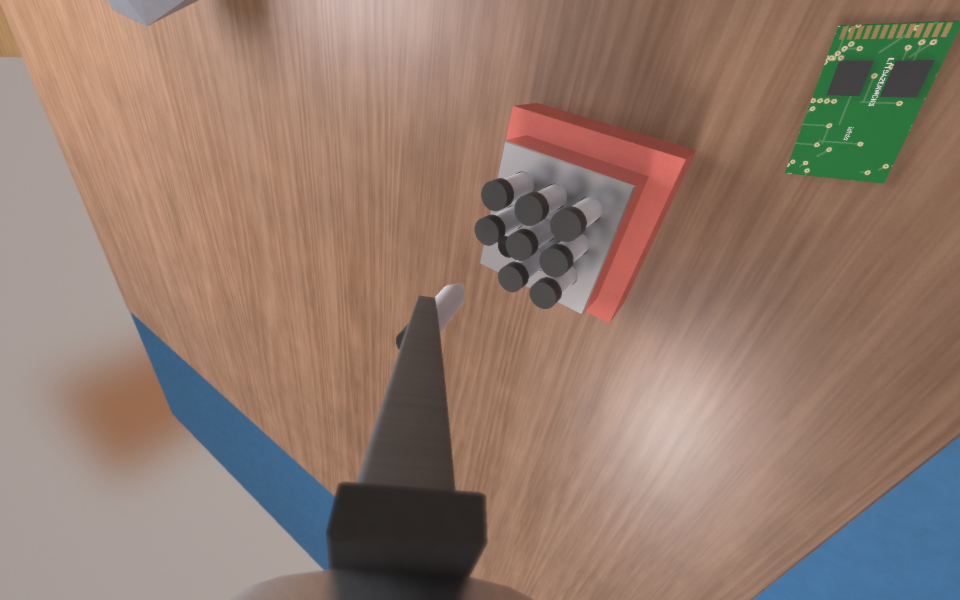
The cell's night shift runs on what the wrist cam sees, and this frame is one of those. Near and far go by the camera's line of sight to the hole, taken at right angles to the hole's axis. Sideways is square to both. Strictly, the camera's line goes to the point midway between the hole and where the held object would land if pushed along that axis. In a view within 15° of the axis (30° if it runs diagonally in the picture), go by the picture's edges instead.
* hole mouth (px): (507, 247)
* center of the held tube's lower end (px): (461, 285)
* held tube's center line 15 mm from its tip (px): (446, 304)
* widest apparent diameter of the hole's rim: 23 px
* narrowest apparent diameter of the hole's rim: 18 px
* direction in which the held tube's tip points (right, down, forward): [0.37, -0.49, 0.79]
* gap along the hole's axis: 38.9 mm
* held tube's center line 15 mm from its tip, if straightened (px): (438, 300)
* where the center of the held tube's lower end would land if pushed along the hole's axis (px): (510, 254)
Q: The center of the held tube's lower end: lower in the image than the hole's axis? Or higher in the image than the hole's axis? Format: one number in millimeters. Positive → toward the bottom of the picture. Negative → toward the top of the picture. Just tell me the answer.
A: 3.5
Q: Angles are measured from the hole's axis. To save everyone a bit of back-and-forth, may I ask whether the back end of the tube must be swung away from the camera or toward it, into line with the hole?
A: Away
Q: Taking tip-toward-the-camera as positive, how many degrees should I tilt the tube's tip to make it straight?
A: 8.2 degrees
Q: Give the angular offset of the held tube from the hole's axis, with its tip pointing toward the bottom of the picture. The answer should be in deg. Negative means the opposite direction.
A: -10.5
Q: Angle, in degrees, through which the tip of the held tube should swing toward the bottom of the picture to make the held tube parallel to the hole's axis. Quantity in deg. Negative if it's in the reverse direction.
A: 10.5
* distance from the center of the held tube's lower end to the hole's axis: 3.6 mm
